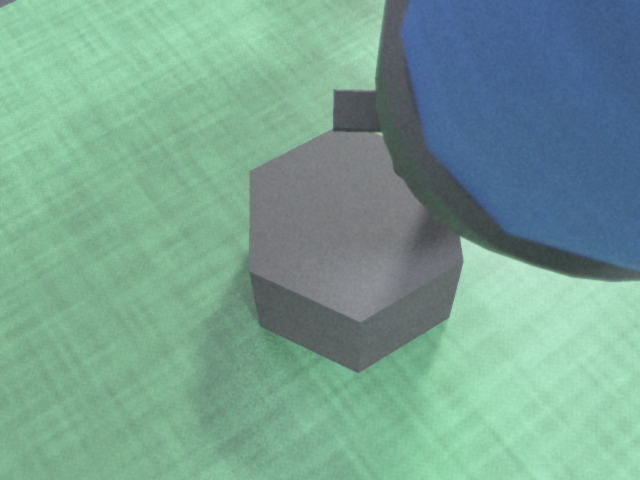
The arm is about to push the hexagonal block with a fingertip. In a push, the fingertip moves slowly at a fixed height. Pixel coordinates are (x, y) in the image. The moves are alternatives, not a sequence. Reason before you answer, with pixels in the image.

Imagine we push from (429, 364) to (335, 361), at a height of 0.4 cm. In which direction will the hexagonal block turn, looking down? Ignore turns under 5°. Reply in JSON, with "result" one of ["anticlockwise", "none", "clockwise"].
Center of mass: (351, 246)
Looking along the push, its line passes 3.6 cm left of the center of mass.
Pushing on the left turns it clockwise.
Answer: {"result": "clockwise"}

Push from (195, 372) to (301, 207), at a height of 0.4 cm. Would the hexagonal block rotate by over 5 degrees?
Center of mass: (351, 246)
Looking along the push, its line passes 2.8 cm left of the center of mass.
Pushing on the left turns it clockwise.
Answer: Yes.
